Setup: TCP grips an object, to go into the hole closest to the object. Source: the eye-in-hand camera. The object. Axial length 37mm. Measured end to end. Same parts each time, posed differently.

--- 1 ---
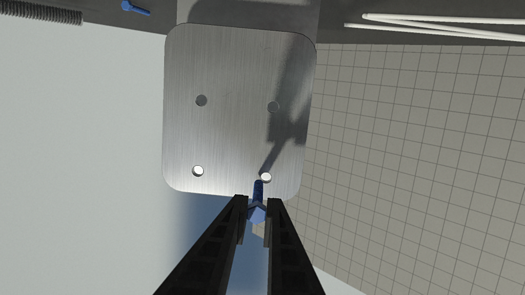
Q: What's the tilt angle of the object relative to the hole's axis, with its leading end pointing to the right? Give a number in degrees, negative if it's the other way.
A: -1.5
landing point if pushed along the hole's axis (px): (259, 180)
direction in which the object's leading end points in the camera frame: [0.01, -0.24, 0.97]

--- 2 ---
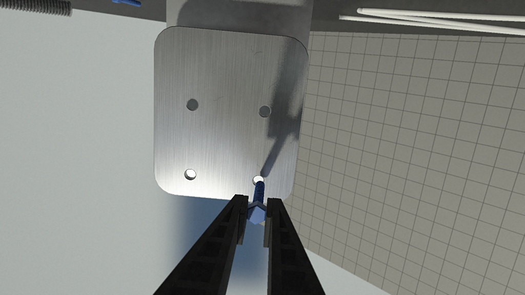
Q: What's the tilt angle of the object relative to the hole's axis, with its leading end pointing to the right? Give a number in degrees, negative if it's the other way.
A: 0.8
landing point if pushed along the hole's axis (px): (260, 180)
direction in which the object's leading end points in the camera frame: [0.04, -0.22, 0.97]
